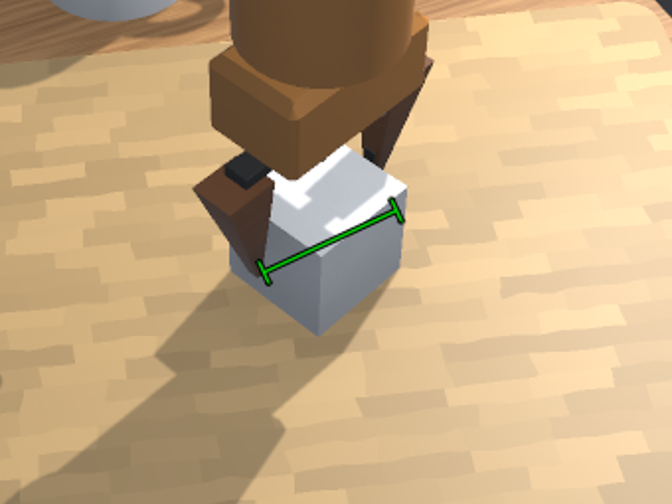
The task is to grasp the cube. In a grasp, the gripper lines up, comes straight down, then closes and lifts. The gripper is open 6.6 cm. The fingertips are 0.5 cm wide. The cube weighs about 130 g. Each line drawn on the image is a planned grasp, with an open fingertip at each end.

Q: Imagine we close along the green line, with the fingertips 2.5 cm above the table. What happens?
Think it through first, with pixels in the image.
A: Open fingertips: (263, 272) and (396, 210)
Way in: clear.
The fingers overlap it by 2.7 cm from their tips.
Width at the pads: 5.4 cm
Once gripped, the pads press on it about 15° from head-on.
Weight: about 130 g
Center of mass: (316, 230), 0.8 cm horizontally from the middle of where it's gripped
The pads can hold that.
Answer: It's held firmly, and lifts cleanly.
